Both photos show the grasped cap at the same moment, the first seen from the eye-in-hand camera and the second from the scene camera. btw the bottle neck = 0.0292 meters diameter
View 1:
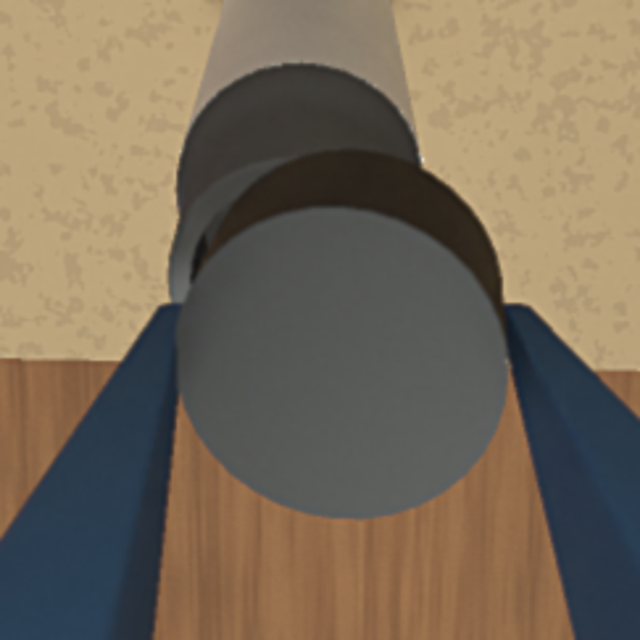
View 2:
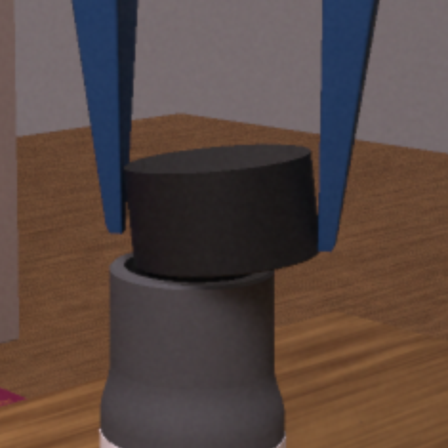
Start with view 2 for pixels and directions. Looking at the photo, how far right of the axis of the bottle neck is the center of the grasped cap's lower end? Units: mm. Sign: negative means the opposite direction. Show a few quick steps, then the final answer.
Leading end at [226, 256], bottle neck at [191, 265]
Gap along the axis ≈ 1.9 mm
Pushed straight on, it lands at [226, 267]
Its miss has a component of 35.8 px right
Scale that way ≈ 5.69 px/mm
Offset = 35.8 / 5.69 = 6.3 mm
=> +6.3

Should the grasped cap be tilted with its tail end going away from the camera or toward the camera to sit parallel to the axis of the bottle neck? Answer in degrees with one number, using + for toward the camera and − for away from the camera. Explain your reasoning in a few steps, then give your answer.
If it were straight, the grasped cap would be seen about 76° from end-on
It's seen about 79° from end-on
Its tail end leans 79 - 76 = 3° away from the camera, so its leading end points toward the camera
=> +3
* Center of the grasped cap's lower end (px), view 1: [353, 290]
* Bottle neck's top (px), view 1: [296, 281]
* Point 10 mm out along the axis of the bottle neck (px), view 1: [294, 324]
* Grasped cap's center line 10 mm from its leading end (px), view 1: [345, 331]
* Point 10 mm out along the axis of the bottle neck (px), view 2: [190, 209]
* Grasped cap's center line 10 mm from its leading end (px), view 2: [221, 200]
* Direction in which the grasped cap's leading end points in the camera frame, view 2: [0.11, 0.99, 0.02]
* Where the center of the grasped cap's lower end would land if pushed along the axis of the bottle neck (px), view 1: [352, 282]
